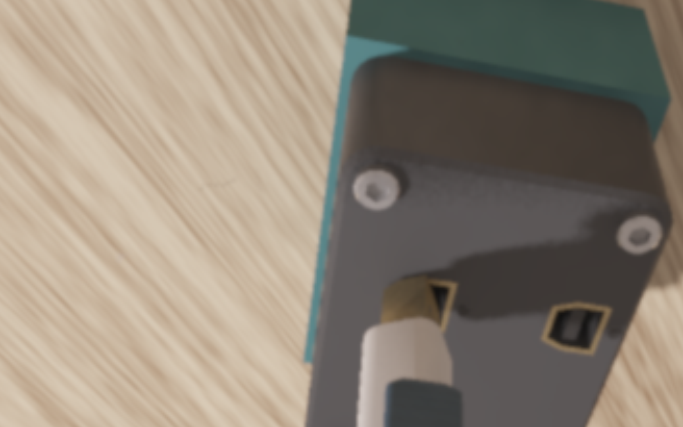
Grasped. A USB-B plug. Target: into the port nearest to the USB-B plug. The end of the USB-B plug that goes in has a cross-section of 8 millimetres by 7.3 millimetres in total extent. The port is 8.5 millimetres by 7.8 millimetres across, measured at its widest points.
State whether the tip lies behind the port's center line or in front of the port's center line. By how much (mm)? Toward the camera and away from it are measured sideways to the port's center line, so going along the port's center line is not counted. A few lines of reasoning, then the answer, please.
Tip at [410, 297], port at [421, 303]
Gap along the axis ≈ 0.6 mm
Pushed straight in, it lands at [410, 295]
Its miss has a component of 8.1 px toward the viewer
Scale that way ≈ 5.0 px/mm
Offset = 8.1 / 5.0 = 1.6 mm
So: In front, 1.6 mm
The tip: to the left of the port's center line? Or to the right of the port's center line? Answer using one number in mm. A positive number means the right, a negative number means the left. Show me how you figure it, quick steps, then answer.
Tip at [410, 297], port at [421, 303]
Gap along the axis ≈ 0.6 mm
Pushed straight in, it lands at [410, 295]
Its miss has a component of 11.5 px to the left
Scale that way ≈ 6.3 px/mm
Offset = 11.5 / 6.3 = 1.8 mm
So: -1.8
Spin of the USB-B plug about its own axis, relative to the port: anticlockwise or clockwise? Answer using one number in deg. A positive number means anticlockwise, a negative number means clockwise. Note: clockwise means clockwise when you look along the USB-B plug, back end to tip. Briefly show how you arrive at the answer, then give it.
Across its tip, its midline runs from [388, 302] to [432, 293]
Matched to the port, that would run from [387, 294] to [433, 301]
So it's rolled about 26° anticlockwise
So: 26
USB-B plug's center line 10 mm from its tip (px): [409, 341]
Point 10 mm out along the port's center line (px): [421, 345]
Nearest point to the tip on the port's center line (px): [421, 306]
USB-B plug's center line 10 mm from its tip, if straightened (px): [409, 339]
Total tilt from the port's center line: 2°
